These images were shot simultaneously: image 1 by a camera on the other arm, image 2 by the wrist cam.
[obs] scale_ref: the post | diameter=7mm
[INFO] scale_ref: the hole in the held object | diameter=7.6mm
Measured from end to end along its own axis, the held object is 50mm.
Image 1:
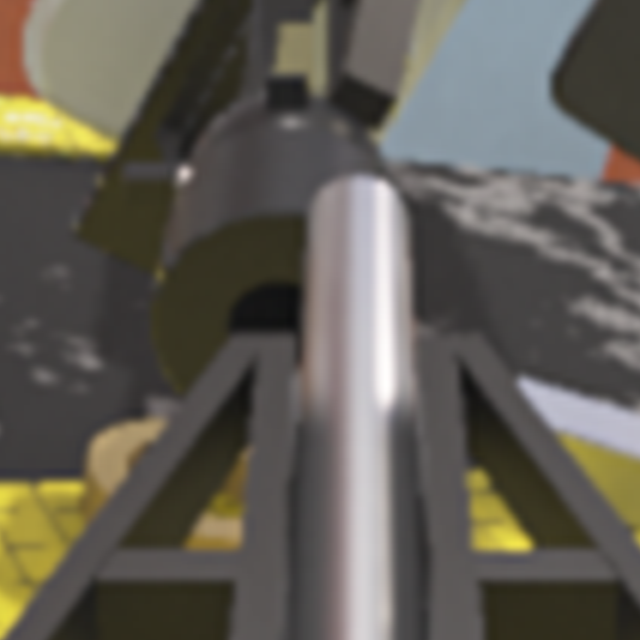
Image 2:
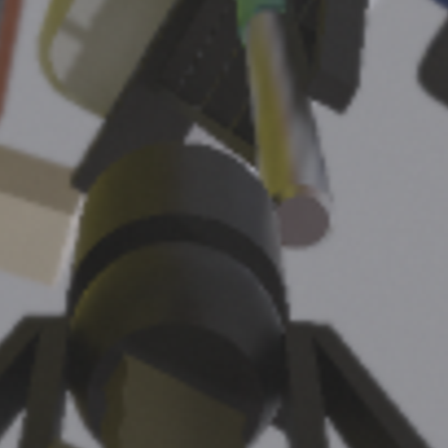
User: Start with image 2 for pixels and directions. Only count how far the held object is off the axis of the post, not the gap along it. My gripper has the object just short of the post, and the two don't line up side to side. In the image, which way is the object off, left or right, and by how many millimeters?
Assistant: Left, 12 mm
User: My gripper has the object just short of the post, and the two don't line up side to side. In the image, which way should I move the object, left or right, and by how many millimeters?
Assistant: Right, 12 mm
